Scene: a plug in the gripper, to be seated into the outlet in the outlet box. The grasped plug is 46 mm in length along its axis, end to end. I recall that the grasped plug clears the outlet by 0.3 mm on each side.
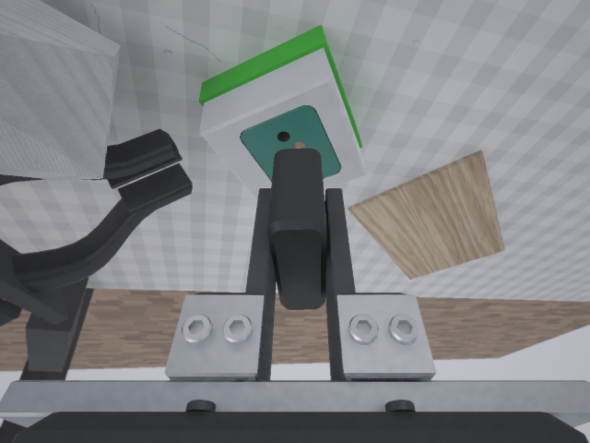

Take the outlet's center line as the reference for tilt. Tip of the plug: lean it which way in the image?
Left

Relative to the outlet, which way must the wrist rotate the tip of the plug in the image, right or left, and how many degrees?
Left, 4 degrees

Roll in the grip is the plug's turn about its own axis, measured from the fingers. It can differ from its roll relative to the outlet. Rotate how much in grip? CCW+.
-3°

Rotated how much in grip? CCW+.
+3°

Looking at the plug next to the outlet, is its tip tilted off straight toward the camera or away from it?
Its tip is tilted off away from the camera.
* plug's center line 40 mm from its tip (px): (300, 256)

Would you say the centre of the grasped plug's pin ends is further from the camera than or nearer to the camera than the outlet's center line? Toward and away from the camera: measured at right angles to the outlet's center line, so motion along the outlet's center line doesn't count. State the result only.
nearer
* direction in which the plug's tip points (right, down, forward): [0.00, -0.73, 0.68]

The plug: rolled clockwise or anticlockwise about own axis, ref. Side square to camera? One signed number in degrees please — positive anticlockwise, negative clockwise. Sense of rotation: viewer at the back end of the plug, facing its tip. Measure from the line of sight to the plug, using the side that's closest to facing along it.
+3
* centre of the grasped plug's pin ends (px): (300, 168)

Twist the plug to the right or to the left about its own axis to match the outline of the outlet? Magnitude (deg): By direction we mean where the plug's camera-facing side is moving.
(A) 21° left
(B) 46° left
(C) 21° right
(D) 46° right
A
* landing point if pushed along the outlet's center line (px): (298, 148)
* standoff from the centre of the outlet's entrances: 10.8 mm
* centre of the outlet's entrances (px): (293, 154)
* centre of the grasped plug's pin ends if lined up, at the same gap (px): (295, 174)
